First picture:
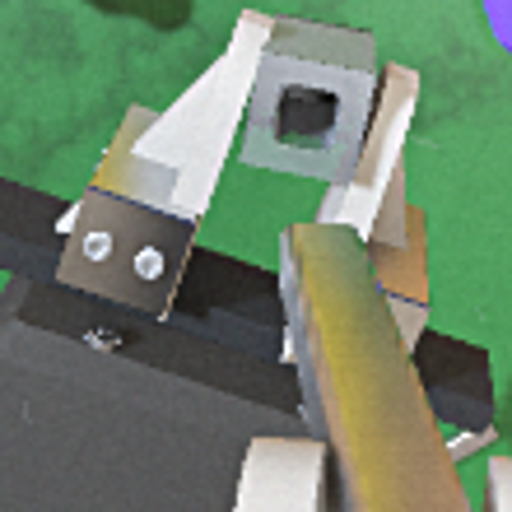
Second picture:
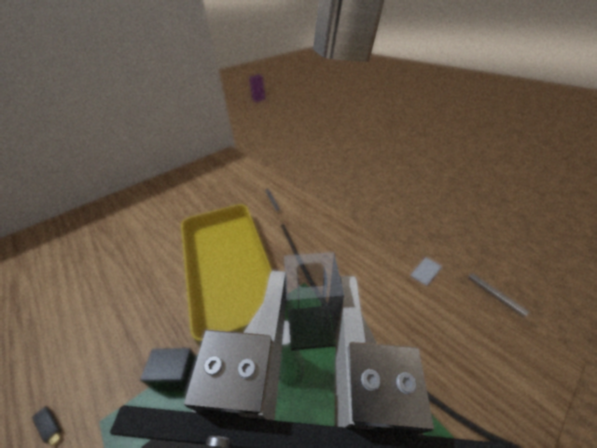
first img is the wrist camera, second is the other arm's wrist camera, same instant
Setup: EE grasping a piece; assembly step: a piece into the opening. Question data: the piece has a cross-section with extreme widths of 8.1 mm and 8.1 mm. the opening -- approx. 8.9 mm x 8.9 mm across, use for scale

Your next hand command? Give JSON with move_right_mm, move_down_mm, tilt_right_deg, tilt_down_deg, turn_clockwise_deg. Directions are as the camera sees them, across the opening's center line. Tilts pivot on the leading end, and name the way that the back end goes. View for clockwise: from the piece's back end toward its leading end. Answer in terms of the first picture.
{"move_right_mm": -3.4, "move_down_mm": -0.7, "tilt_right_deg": -8, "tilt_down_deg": -1, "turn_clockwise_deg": 8}
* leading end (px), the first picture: [320, 260]
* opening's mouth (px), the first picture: [307, 119]
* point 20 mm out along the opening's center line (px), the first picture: [301, 155]
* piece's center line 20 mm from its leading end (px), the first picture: [344, 340]
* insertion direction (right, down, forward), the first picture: [0.02, -0.26, 0.97]
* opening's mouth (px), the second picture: [312, 274]
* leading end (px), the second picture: [340, 54]
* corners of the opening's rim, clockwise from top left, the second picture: [296, 264], [324, 262], [328, 285], [299, 287]
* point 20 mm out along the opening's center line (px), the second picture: [313, 226]
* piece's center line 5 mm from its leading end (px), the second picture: [347, 16]
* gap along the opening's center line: 58.3 mm
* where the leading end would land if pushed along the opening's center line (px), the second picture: [323, 273]
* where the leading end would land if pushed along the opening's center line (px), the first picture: [331, 123]
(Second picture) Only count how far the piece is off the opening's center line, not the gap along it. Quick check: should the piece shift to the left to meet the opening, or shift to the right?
It should shift to the left.
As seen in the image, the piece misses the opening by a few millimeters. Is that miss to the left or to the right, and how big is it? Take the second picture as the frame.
To the right, 3.4 mm
